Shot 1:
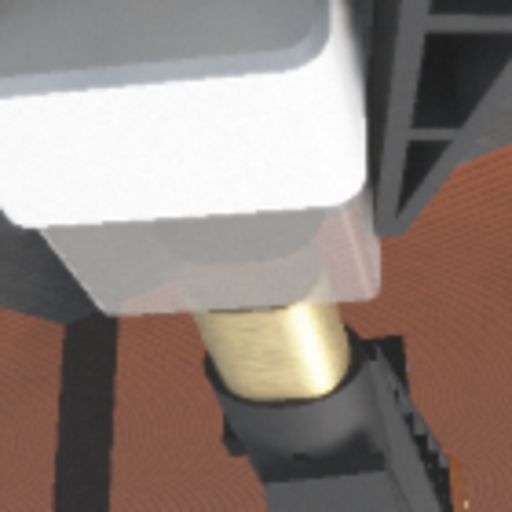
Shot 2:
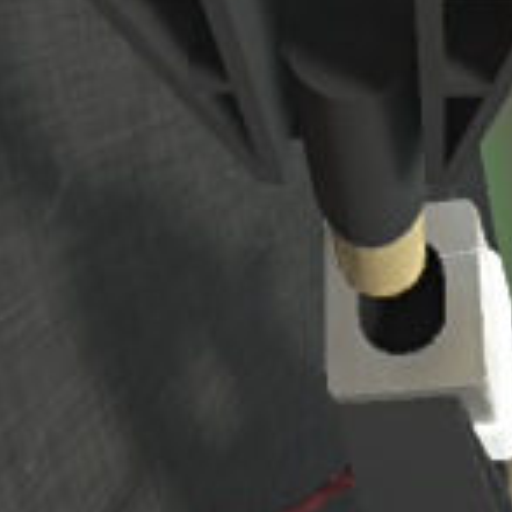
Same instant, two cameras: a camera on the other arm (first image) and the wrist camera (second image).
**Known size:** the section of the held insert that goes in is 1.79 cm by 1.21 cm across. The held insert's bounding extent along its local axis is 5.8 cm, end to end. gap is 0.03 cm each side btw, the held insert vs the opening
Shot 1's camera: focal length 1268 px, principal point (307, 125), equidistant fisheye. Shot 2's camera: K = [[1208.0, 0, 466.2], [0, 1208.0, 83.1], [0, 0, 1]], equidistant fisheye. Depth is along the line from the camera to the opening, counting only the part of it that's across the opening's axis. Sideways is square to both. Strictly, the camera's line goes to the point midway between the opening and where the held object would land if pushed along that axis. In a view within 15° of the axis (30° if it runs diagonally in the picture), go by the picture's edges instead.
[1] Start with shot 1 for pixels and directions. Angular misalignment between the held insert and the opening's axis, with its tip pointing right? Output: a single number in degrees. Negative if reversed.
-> 3

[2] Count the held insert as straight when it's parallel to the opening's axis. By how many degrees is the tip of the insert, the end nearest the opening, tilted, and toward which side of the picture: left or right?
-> 3° to the right

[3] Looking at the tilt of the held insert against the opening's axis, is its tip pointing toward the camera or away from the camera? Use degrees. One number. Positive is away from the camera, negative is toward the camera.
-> 7

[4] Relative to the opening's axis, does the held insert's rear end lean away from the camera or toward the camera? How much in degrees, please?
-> Toward, 7 deg

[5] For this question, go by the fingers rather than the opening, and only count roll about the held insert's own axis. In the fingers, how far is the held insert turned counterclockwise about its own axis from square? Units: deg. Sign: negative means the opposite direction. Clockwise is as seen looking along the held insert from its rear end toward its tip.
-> 4

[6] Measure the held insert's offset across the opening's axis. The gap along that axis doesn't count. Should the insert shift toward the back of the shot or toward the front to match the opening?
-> Toward the front

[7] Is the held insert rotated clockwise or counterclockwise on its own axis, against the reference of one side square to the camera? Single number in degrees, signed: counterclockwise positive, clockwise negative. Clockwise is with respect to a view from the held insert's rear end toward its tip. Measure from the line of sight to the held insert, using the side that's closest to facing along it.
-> 21
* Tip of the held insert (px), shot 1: (250, 270)
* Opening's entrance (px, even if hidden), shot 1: (239, 205)
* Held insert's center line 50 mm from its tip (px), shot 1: (315, 441)
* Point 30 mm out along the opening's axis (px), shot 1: (288, 311)
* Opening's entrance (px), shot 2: (401, 294)
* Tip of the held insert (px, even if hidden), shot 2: (380, 238)
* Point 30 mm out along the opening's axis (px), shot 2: (362, 214)
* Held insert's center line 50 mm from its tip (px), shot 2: (355, 45)
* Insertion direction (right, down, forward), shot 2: [0.12, 0.50, 0.86]
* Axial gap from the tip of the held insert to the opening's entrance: 16.8 mm
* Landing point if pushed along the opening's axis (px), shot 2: (400, 281)
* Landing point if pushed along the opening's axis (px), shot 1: (219, 206)

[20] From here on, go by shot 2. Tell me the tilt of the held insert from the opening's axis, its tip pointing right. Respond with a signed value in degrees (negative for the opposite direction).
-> -7

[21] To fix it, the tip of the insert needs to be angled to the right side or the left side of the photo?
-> It needs to be angled to the right side.
